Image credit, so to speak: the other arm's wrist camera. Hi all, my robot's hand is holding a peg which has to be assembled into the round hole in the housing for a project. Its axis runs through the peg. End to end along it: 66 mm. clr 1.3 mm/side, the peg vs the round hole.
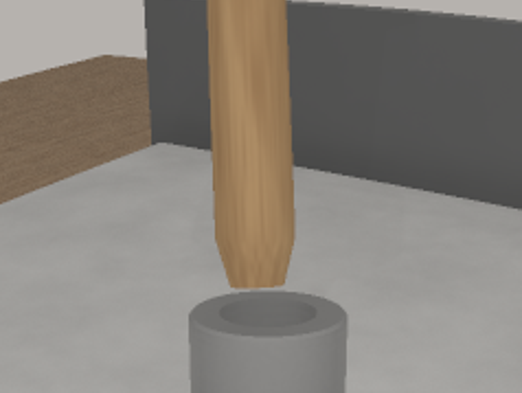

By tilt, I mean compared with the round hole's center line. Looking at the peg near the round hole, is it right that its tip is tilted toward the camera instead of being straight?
Yes

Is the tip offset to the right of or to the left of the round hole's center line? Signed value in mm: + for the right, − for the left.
-1

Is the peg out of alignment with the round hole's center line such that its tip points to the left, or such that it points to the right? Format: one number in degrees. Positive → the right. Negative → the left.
2

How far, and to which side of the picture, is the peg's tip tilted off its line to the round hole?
2° to the right

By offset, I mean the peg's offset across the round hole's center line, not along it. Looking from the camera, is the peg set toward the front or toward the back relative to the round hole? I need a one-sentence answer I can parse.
It is set toward the front.

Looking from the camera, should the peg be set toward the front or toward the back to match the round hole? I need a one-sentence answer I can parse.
It should be set toward the back.

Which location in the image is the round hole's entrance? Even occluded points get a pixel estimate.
[268, 311]

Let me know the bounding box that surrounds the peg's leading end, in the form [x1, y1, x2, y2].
[230, 283, 284, 288]

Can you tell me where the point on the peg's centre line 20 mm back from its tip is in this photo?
[250, 112]

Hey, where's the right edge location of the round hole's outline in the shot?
[317, 311]

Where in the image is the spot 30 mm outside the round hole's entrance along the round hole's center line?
[268, 58]

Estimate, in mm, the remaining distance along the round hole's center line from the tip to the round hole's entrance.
4 mm

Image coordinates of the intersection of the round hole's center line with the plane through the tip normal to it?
[268, 278]

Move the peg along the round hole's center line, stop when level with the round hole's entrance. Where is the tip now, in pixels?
[257, 320]
